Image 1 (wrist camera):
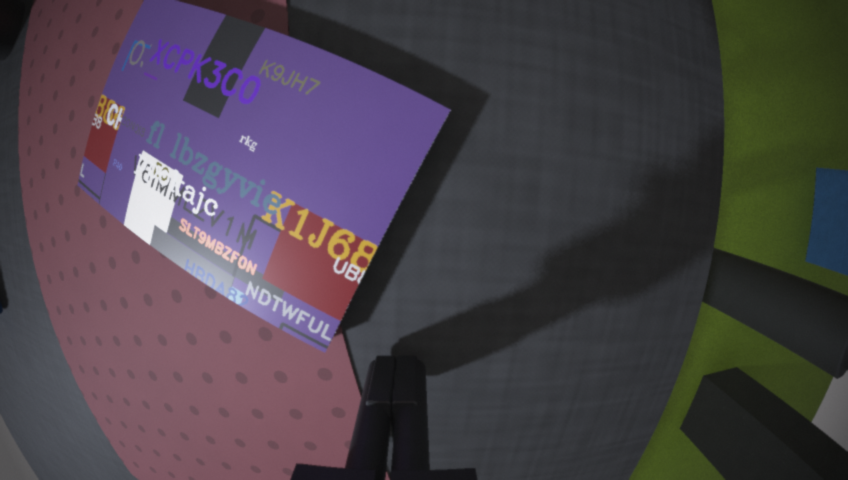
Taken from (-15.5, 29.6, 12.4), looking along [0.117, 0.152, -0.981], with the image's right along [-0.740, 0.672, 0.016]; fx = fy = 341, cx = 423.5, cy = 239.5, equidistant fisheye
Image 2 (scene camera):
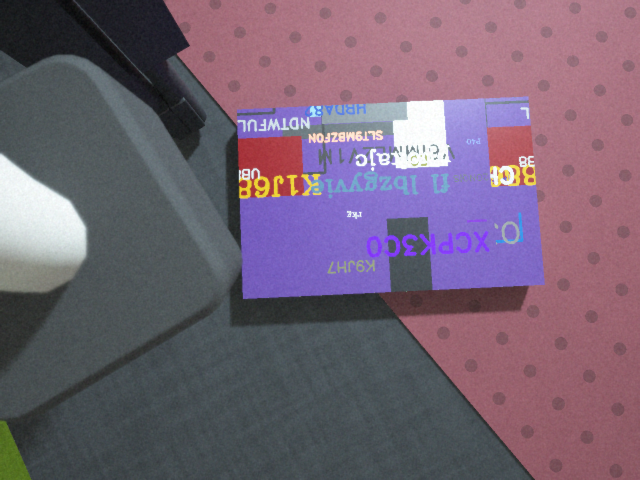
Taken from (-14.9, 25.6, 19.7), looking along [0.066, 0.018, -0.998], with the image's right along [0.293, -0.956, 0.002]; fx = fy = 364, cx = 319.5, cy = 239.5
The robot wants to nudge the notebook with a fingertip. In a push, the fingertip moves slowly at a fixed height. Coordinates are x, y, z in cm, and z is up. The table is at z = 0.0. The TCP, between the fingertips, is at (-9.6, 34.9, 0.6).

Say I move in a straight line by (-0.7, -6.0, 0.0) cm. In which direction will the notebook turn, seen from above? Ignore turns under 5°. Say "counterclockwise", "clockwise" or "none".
none

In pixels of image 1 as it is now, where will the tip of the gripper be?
(298, 257)

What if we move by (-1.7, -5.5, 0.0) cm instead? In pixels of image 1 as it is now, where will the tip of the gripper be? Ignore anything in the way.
(326, 249)

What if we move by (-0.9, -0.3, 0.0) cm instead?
(410, 357)

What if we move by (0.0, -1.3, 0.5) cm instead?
(373, 361)
